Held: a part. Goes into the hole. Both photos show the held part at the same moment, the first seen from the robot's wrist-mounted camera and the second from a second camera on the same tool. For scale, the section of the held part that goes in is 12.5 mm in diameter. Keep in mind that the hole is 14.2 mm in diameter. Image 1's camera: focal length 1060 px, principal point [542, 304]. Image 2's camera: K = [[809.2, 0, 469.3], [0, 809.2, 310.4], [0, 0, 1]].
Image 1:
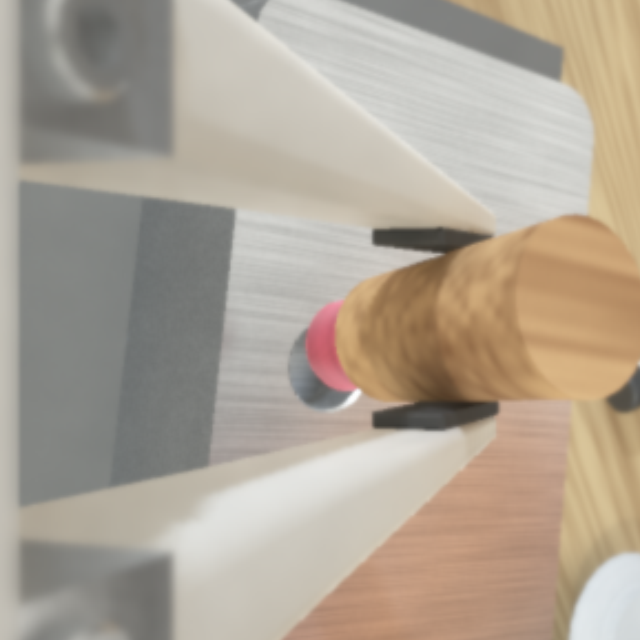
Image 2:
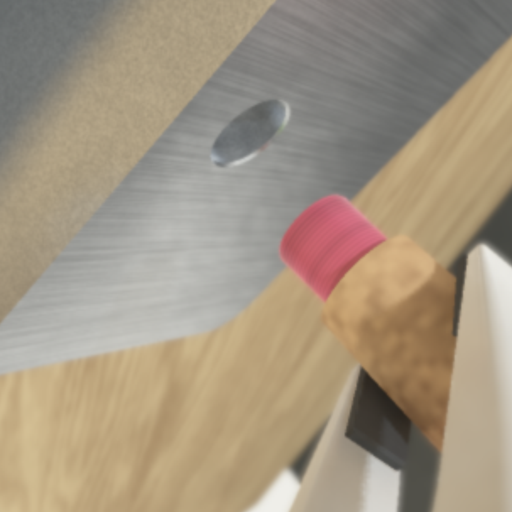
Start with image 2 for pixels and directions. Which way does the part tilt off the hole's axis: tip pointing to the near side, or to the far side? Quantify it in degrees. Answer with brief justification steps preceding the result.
Tip at [312, 227]
20 mm back along its center line: [411, 324]
If it were straight, that would be at [402, 335]
The difference has a component of 1.7 px to the near side
At about 1.09 px/mm, that's 1.7 / 1.09 = 1.6 mm
Its rear end leans asin(1.6 / 20) = 5° that way, so its tip points to the far side
Final answer: 5 degrees to the far side

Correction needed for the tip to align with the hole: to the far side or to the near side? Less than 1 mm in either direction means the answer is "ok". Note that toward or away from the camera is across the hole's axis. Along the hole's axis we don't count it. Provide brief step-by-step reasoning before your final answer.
Image 2: tip at [312, 227], hole at [251, 134]
Image 1: tip at [343, 346], hole at [329, 365]
Let g be the gap along the axis, d the offset away from image 2's camera, and s the offset to the right in image 2
s ≈ -2.0 mm
In image 2 it looks 14.8 mm out along the axis: 0.9 g + 0.43 d = 14.8
In image 1 it looks 1.7 mm out along the axis: 0.55 g + 0.78 d + 0.3 s = 1.7
Solving: g = 22.7 mm, d = -13.0 mm
Final answer: Far side

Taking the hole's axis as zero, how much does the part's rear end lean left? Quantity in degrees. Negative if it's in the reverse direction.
-6

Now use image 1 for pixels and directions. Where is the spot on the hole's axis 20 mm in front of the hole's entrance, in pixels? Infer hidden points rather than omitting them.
[404, 372]

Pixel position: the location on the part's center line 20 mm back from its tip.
[430, 331]

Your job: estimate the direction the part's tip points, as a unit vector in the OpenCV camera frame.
[-0.68, 0.12, 0.72]

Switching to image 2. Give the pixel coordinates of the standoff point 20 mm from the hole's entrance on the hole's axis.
[328, 227]

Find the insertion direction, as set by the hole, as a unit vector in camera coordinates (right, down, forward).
[-0.64, -0.76, 0.12]

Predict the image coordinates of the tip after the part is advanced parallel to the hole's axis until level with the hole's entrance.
[214, 110]

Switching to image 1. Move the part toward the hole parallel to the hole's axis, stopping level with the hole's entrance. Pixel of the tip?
[259, 341]

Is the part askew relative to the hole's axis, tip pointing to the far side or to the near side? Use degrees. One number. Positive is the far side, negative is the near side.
+2

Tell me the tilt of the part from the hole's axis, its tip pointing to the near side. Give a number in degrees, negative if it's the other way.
-2
